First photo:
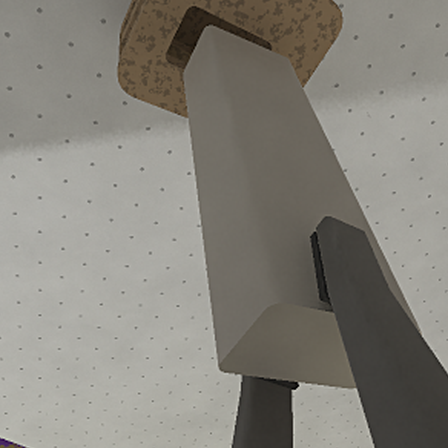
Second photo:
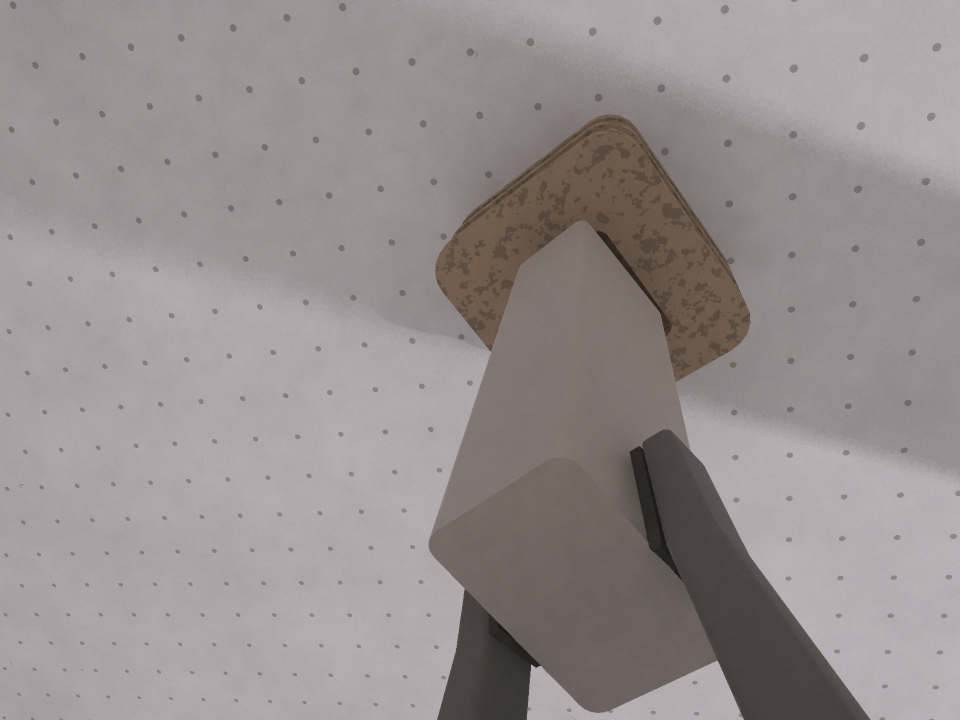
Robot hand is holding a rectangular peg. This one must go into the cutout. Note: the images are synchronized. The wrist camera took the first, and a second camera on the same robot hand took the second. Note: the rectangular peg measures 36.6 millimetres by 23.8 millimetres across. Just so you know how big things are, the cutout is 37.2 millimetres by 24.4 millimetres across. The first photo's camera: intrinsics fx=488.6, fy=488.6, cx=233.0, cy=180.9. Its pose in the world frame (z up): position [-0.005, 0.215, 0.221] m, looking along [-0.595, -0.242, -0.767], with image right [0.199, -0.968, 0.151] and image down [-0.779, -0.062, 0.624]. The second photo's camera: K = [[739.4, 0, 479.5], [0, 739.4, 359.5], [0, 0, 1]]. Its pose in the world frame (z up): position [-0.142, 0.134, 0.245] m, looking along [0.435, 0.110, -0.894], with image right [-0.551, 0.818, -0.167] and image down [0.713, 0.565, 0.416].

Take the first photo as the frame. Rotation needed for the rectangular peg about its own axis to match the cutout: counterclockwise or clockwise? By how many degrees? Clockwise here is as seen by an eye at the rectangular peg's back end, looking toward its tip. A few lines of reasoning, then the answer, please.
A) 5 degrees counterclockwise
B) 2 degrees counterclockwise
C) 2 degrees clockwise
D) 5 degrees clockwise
Across its tip, its midline runs from [193, 51] to [277, 85]
Matched to the cutout, that would run from [194, 49] to [276, 86]
So it's rolled about 2° counterclockwise
Final answer: C
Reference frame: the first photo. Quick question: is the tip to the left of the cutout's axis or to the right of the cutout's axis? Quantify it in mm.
right, 4.5 mm
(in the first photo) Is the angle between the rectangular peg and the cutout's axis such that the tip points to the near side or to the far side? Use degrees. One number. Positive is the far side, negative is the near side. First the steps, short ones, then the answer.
Tip at [236, 69]
50 mm back along its center line: [259, 145]
If it were straight, that would be at [262, 142]
The difference has a component of 2.4 px to the far side
At about 2.63 px/mm, that's 2.4 / 2.63 = 0.9 mm
Its back end leans asin(0.9 / 50) = 1° that way, so its tip points to the near side
Final answer: -1
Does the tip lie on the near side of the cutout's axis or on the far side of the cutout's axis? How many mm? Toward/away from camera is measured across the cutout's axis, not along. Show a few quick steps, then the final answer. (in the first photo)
The first photo: tip at [236, 69], cutout at [219, 52]
The second photo: tip at [589, 294], cutout at [603, 302]
Let g be the gap along the axis, d the offset away from the first photo's camera, and s the offset to the right in the first photo
s ≈ 4.5 mm
In the first photo it looks 7.9 mm out along the axis: 0.43 g + 0.9 d - 0.02 s = 7.9
In the second photo it looks -2.1 mm out along the axis: 0.35 g - 0.93 d - 0.12 s = -2.1
Solving: g = 8.4 mm, d = 4.9 mm
Final answer: far side, 4.9 mm
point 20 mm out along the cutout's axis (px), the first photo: [226, 75]
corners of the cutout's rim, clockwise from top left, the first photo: [190, 3], [274, 44], [244, 95], [162, 60]
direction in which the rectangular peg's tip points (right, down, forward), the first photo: [-0.14, -0.64, 0.75]
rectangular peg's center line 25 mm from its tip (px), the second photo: [588, 327]
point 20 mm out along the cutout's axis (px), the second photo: [601, 329]
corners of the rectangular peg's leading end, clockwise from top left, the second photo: [514, 269], [583, 216], [665, 319], [595, 366]
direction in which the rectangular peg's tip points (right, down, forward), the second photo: [0.14, -0.40, 0.90]
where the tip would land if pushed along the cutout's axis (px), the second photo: [590, 284]
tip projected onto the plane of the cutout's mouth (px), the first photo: [233, 59]
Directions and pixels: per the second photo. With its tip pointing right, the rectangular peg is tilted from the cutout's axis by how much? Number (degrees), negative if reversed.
-1
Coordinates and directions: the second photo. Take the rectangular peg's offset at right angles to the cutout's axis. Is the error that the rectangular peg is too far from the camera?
No
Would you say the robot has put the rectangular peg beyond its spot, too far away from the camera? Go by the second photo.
No
